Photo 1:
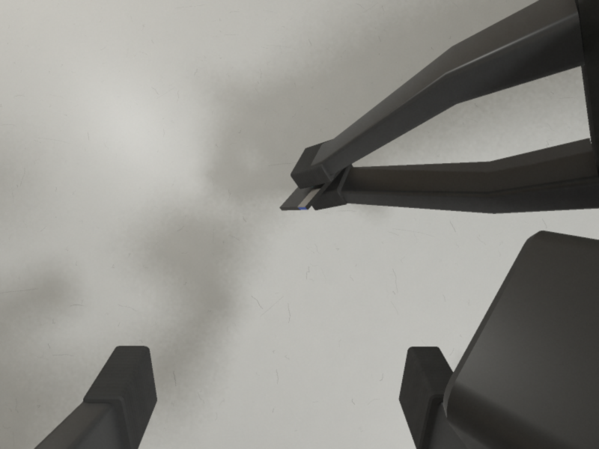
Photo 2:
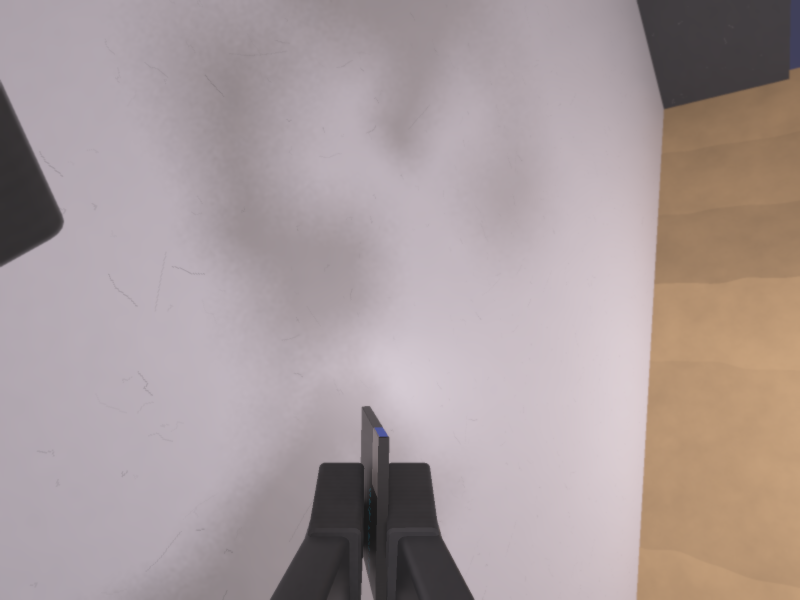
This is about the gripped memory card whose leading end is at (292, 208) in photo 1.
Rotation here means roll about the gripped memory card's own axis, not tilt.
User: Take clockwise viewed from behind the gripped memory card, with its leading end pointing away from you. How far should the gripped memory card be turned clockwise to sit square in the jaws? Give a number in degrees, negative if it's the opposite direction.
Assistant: -9
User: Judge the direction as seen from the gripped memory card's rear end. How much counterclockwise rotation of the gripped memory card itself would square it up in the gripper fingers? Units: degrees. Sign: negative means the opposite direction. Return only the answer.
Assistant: +9
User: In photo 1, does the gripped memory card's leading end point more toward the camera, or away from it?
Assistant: Toward
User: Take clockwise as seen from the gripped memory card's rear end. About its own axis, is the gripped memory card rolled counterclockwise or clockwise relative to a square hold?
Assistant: Clockwise
